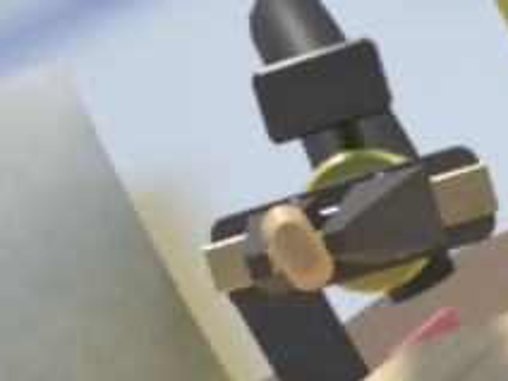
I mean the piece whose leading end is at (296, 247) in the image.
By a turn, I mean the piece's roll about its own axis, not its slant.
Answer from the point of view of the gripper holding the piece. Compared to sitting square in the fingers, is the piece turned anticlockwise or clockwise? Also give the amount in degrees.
clockwise, 16°
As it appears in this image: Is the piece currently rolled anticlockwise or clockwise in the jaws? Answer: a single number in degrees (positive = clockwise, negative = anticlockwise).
-16
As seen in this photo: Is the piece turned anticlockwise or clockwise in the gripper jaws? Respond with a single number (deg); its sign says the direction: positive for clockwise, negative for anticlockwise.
-16
